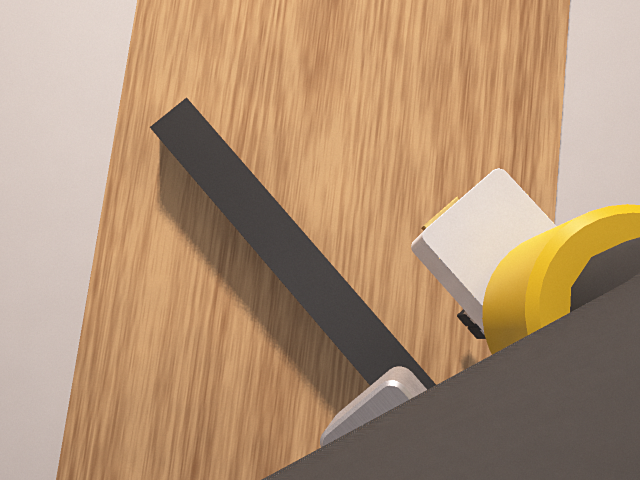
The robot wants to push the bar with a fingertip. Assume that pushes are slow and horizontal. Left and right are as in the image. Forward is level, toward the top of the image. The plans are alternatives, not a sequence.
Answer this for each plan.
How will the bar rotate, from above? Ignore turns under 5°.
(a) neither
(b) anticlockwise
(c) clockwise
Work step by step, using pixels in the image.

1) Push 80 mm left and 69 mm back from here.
Center of mass: (303, 270)
Path: (471, 323) to (336, 444)
Looking along the push, its line passes 88 mm left of the center of mass.
Pushing on the left turns it clockwise.
Answer: c

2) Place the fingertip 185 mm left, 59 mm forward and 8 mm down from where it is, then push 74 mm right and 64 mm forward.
Center of mass: (303, 270)
Path: (163, 227) to (285, 126)
Looking along the push, its line passes 77 mm left of the center of mass.
Pushing on the left turns it clockwise.
Answer: c

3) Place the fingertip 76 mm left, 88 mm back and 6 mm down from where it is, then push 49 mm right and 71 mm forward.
Center of mass: (303, 270)
Path: (341, 477) to (423, 352)
Looking along the push, its line passes 86 mm right of the center of mass.
Pushing on the right turns it counterclockwise.
Answer: b

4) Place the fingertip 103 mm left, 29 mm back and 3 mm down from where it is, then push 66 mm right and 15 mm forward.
Center of mass: (303, 270)
Path: (295, 374) to (408, 348)
Looking along the push, its line passes 58 mm right of the center of mass.
Pushing on the right turns it counterclockwise.
Answer: b

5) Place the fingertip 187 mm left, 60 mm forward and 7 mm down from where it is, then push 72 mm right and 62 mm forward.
Center of mass: (303, 270)
Path: (159, 223) to (278, 125)
Looking along the push, its line passes 80 mm left of the center of mass.
Pushing on the left turns it clockwise.
Answer: c
